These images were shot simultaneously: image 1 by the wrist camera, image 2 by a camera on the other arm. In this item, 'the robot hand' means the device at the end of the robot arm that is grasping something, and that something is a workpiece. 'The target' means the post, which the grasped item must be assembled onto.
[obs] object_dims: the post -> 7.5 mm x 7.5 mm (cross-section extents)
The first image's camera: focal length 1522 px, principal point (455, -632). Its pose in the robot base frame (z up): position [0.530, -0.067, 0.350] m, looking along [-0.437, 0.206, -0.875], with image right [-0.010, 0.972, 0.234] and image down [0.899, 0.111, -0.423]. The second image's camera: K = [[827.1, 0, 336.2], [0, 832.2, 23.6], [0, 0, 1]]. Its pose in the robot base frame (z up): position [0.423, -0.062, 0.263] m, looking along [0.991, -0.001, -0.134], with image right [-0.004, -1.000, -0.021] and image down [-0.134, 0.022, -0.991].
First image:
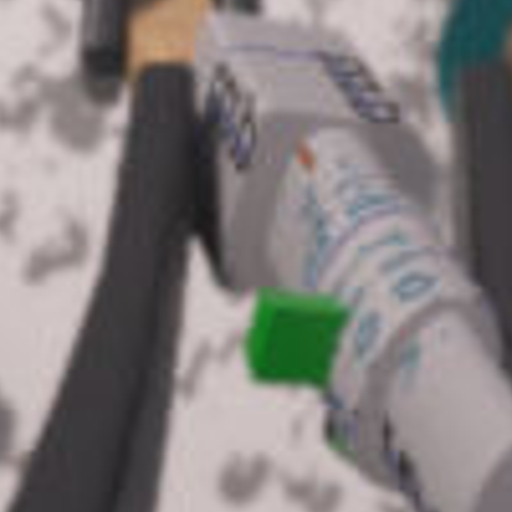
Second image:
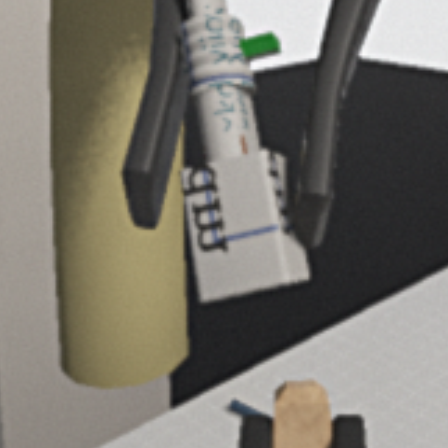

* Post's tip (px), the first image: (174, 83)
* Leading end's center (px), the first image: (255, 95)
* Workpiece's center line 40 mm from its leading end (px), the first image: (442, 414)
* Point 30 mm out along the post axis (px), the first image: (192, 229)
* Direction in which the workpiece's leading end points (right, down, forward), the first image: [-0.39, -0.01, 0.92]
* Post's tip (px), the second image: (300, 383)
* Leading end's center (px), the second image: (257, 291)
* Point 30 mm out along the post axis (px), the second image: (298, 160)
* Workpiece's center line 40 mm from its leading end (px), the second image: (209, 15)
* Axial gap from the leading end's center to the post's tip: 13 mm
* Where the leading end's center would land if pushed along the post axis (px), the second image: (257, 390)
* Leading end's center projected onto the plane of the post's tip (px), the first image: (242, 46)
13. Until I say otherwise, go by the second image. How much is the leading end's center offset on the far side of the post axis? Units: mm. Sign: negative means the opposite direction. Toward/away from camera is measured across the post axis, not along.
-3
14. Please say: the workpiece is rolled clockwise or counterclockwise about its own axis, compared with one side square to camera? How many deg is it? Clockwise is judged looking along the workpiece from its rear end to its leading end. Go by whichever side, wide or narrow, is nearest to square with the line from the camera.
Clockwise, 17 deg
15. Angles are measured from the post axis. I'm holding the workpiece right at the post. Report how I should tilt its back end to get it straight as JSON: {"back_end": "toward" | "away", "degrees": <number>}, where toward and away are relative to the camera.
{"back_end": "toward", "degrees": 7}
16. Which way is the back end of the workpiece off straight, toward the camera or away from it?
Away from the camera, by 7°.
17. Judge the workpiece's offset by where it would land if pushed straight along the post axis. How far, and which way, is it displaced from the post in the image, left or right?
6 mm left
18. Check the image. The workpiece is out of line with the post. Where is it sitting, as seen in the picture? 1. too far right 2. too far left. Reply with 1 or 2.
2
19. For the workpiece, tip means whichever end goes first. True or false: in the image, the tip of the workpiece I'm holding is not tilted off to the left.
True
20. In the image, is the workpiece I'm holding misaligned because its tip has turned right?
Yes
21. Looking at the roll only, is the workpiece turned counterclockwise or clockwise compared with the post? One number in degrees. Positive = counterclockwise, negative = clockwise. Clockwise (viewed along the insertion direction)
-15
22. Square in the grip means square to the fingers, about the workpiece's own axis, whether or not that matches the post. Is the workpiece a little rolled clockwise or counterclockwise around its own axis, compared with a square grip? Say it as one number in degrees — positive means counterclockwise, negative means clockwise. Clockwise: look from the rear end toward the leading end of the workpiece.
-16
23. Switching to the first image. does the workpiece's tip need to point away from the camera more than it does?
yes
